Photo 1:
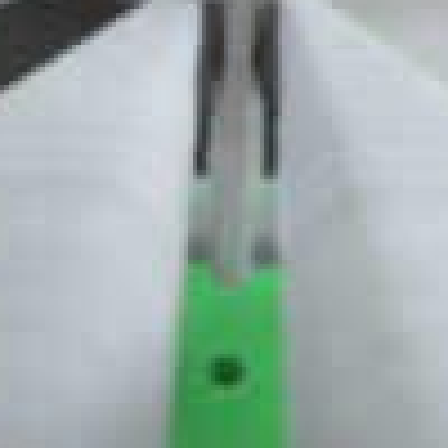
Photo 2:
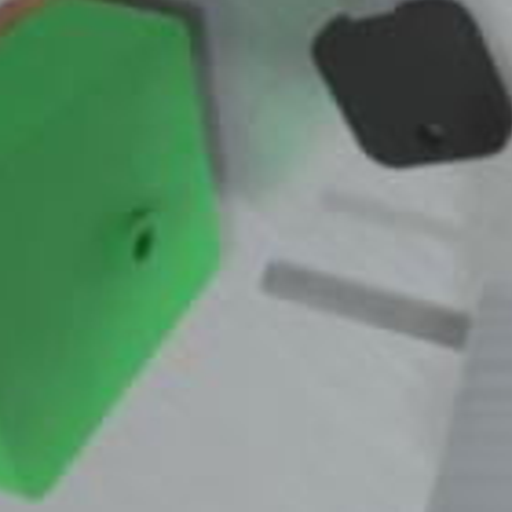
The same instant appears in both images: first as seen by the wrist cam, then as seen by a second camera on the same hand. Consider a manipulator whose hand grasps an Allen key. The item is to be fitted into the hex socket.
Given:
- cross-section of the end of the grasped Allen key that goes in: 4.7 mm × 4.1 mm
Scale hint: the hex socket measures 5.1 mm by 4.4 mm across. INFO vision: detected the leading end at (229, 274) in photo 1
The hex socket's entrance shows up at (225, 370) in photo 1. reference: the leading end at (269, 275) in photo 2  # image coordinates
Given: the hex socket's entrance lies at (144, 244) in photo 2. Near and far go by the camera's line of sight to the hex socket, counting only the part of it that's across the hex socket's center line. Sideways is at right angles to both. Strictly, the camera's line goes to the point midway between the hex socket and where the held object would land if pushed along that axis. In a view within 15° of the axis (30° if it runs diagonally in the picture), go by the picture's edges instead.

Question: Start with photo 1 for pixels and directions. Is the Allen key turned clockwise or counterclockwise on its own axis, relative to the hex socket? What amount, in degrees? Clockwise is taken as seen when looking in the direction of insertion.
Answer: Unclear from this view: probably between 9° clockwise and 19° counterclockwise. A closer look or another angle would help.
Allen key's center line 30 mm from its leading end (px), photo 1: (237, 77)
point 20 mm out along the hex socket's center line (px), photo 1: (229, 267)
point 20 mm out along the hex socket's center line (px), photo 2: (281, 283)
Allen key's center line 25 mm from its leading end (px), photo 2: (451, 327)
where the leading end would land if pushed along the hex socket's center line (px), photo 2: (148, 240)
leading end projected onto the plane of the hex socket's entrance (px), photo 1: (225, 364)
